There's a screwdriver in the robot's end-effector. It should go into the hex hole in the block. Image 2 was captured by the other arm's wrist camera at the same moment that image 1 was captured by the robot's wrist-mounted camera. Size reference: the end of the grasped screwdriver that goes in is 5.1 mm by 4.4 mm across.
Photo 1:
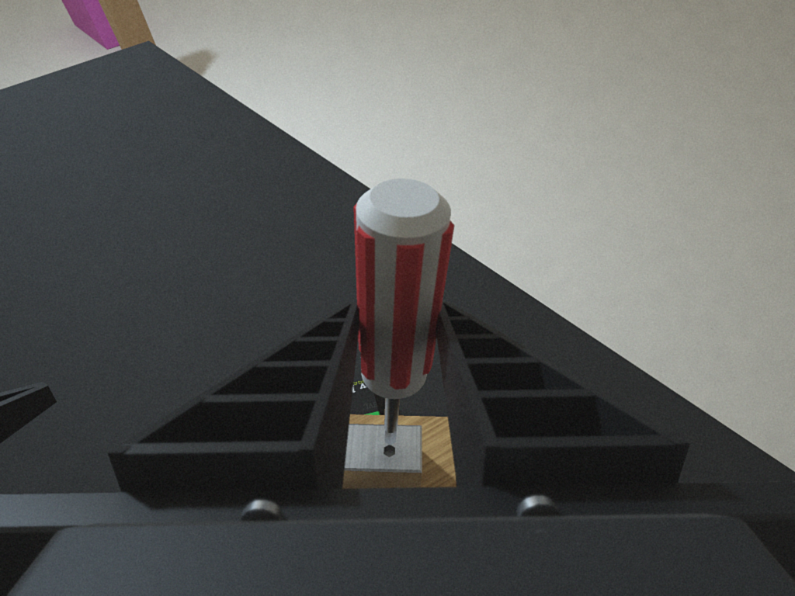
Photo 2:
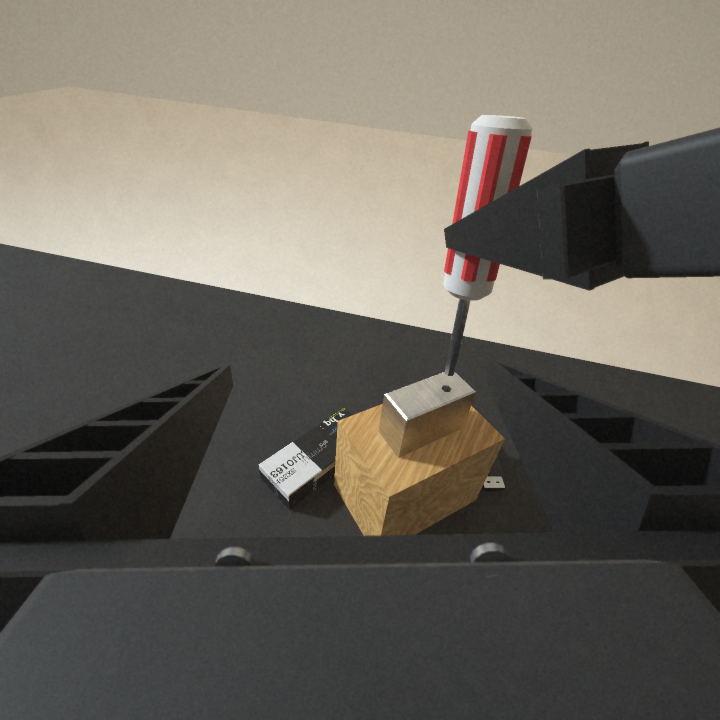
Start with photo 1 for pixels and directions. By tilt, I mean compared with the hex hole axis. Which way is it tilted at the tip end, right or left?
left

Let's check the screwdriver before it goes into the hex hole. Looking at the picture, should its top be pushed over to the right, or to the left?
Left

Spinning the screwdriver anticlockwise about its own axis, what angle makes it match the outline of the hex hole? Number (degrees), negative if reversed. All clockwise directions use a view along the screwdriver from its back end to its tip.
-2
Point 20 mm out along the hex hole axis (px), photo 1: (388, 432)
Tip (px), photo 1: (390, 439)
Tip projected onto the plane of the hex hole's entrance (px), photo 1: (390, 447)

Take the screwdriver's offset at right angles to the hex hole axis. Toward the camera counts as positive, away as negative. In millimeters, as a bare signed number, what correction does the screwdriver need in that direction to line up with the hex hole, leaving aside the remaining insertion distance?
1

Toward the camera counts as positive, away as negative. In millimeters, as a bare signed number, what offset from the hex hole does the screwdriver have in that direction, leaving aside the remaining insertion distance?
-1
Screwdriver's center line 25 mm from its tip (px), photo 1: (392, 406)

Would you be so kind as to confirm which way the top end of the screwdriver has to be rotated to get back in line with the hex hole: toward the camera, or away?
Toward

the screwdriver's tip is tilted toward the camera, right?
yes
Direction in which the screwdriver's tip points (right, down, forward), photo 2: [-0.05, 0.83, 0.55]
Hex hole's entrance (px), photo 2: (446, 388)
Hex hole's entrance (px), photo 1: (389, 450)

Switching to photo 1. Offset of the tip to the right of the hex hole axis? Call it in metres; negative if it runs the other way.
0.001
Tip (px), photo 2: (449, 373)
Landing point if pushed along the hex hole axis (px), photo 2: (445, 386)
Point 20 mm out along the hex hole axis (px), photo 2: (455, 359)
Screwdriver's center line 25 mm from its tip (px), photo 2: (458, 330)

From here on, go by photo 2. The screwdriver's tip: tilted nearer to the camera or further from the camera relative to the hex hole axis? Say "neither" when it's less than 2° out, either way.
Nearer

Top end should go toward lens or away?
toward
